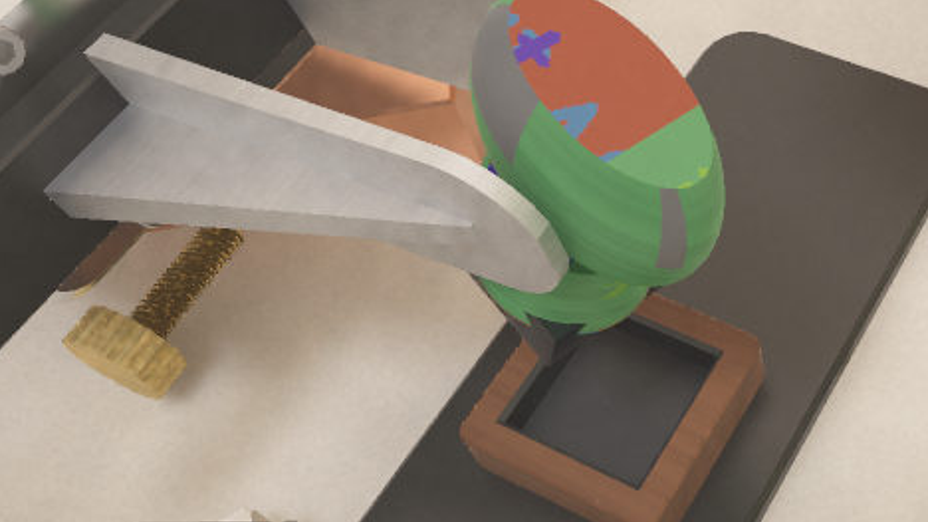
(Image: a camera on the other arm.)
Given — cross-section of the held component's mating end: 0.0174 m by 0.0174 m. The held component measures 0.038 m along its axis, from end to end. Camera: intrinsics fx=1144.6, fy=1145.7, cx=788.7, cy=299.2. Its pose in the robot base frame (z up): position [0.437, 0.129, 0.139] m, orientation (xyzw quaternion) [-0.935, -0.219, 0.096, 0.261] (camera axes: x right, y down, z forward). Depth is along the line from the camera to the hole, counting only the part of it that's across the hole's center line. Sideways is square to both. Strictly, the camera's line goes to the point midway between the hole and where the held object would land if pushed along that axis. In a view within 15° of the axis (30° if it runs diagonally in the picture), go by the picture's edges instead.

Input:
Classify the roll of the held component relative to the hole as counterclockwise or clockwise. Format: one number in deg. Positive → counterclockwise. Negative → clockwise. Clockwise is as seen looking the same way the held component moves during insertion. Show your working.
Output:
Across its bottom, its midline runs from (514, 219) to (604, 324)
Matched to the hole, that would run from (498, 233) to (619, 310)
So it's rolled about 18° clockwise
Final answer: -18
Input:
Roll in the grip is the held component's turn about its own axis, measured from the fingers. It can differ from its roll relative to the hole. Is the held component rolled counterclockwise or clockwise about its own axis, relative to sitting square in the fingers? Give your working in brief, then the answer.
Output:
Across its bottom, its midline runs from (514, 219) to (604, 324)
Square in the fingers, that would run from (497, 234) to (620, 309)
So it's rolled about 19° clockwise
Final answer: clockwise
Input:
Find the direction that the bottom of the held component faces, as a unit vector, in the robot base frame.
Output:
[-0.37, -0.06, -0.93]
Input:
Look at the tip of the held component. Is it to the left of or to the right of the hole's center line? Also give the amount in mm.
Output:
left, 0.4 mm
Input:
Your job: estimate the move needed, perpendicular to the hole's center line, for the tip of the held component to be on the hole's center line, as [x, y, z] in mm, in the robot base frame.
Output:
[5.0, -3.4, 0.0]
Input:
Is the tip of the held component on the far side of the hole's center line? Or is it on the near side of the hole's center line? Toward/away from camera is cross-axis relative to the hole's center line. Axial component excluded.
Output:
far side
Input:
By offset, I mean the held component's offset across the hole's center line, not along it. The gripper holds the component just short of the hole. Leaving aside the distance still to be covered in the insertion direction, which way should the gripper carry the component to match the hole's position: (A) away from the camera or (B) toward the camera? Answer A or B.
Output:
B
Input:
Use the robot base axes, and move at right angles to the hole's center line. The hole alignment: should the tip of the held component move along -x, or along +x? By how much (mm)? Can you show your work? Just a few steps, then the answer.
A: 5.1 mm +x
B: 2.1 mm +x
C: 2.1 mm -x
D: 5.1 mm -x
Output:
Move right ≈ 0.4 mm, along [0.61, 0.79, 0.00]
Move to the far side ≈ -6.1 mm, along [-0.79, 0.61, 0.00]
x: 0.4 × 0.61 + -6.1 × -0.79 = 5.1 mm
Final answer: A
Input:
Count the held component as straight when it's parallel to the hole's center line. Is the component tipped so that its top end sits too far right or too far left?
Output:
right
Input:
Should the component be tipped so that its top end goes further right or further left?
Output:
left
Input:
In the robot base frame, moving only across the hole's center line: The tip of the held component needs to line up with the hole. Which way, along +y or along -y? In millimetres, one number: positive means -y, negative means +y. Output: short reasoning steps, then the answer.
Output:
Move right ≈ 0.4 mm, along [0.61, 0.79, 0.00]
Move to the far side ≈ -6.1 mm, along [-0.79, 0.61, 0.00]
y: 0.4 × 0.79 + -6.1 × 0.61 = -3.4 mm
Final answer: 3.4
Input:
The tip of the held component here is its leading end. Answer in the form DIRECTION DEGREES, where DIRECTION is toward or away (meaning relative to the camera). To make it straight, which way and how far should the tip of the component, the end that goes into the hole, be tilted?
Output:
toward 15
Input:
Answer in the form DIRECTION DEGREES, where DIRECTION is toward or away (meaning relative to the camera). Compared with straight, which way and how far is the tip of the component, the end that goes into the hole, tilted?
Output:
away 15
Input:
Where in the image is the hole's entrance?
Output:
(611, 386)
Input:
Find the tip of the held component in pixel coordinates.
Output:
(558, 271)
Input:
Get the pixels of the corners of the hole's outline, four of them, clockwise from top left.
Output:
(587, 298), (716, 353), (636, 483), (503, 419)
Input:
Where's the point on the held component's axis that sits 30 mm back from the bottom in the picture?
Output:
(597, 134)
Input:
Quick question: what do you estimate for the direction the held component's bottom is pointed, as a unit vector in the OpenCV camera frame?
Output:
[-0.29, 0.41, 0.87]
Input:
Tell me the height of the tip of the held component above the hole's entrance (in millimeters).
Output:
18.5 mm
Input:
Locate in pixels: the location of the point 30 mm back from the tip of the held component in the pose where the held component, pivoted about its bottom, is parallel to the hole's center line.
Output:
(483, 95)
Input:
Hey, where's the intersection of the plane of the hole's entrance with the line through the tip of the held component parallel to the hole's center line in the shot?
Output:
(592, 350)
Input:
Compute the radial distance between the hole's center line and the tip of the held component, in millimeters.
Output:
6.1 mm
